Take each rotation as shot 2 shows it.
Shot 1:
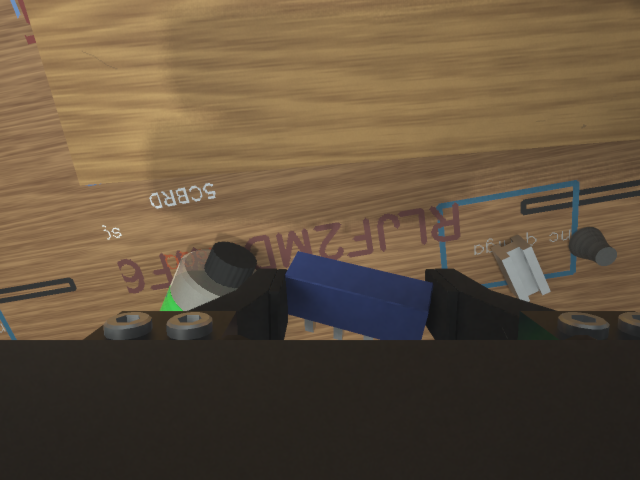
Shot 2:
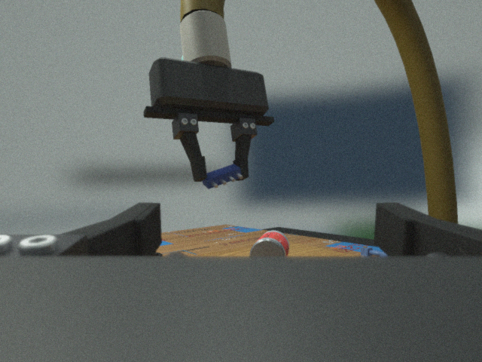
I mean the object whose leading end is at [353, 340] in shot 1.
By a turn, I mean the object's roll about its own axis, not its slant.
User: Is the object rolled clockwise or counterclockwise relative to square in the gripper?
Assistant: Counterclockwise
